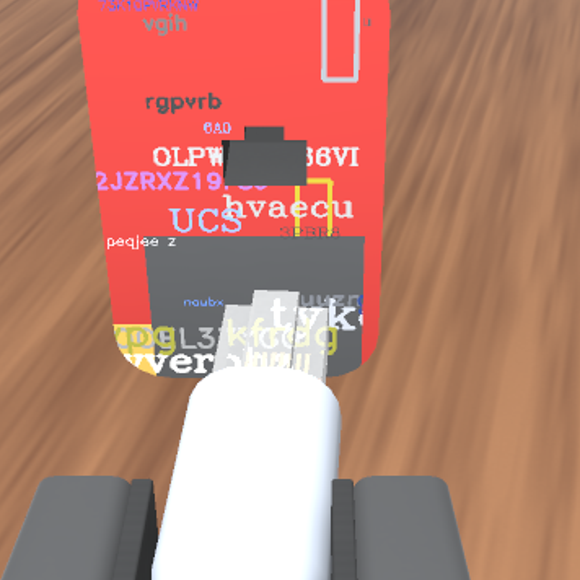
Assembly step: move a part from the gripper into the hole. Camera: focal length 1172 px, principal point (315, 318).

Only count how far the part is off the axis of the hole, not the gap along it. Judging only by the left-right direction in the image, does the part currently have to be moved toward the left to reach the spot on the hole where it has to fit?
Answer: Yes
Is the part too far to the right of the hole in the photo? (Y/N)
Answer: Y
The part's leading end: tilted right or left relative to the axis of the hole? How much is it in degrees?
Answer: 3° right
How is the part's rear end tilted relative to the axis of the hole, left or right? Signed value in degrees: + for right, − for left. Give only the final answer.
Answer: -3
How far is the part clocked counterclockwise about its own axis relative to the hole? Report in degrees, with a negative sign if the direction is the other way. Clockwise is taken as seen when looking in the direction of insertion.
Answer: 0
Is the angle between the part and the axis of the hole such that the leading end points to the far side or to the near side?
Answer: near side
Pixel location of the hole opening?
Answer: (265, 163)
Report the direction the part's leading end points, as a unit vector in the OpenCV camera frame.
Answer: [0.06, -0.61, 0.79]
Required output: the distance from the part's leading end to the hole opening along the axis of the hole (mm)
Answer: 43.7
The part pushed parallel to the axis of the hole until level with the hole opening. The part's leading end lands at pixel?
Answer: (285, 159)
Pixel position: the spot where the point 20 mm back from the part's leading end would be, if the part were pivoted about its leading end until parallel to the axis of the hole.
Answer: (272, 439)
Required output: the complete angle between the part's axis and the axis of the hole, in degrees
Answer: 5
